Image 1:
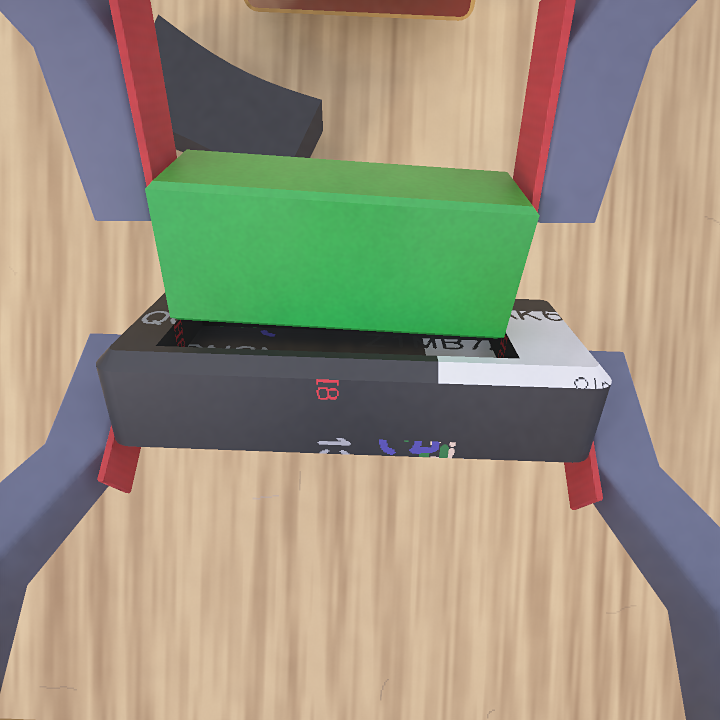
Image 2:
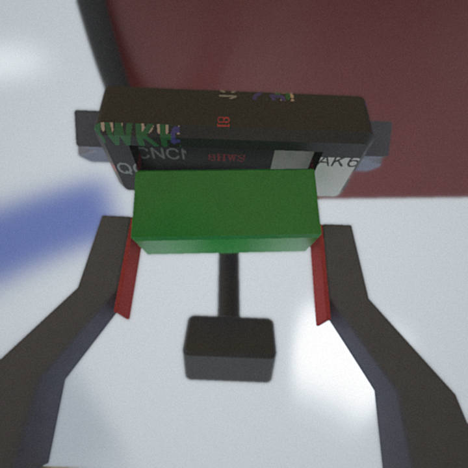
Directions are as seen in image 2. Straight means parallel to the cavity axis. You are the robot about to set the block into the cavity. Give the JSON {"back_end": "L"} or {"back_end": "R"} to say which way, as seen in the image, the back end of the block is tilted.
{"back_end": "R"}

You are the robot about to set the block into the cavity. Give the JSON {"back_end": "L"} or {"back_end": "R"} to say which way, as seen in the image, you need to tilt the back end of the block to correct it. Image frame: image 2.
{"back_end": "L"}

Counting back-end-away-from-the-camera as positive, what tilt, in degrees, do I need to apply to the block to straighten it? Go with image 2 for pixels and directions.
-8 degrees

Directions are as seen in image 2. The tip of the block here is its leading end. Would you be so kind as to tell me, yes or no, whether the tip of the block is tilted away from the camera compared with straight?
No

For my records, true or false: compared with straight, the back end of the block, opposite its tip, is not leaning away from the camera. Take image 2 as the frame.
False
